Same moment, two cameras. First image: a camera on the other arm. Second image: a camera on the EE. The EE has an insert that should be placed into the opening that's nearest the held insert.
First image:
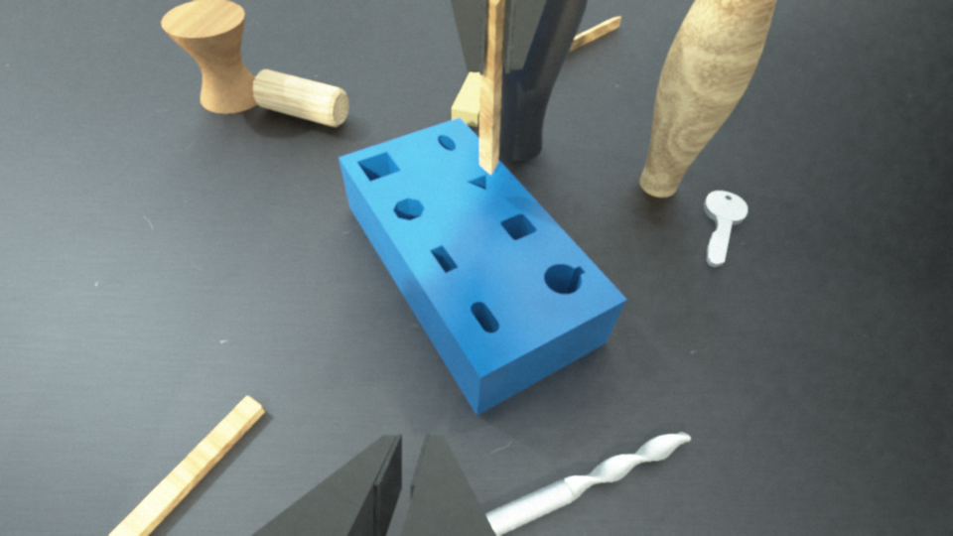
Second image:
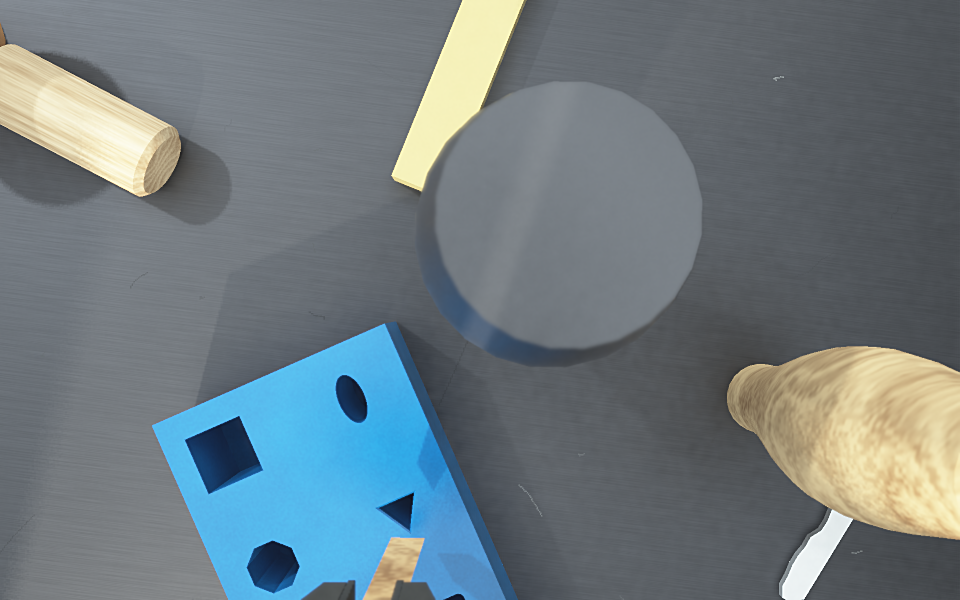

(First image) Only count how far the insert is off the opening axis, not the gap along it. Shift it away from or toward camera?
Away
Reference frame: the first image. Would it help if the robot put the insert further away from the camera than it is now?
Yes
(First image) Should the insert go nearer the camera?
No
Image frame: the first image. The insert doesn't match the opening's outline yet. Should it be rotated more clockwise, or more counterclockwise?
It should be rotated more counterclockwise.
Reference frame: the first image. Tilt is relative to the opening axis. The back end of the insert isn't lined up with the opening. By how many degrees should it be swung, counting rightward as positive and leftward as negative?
+2°
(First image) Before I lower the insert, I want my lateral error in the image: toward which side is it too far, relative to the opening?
The right.
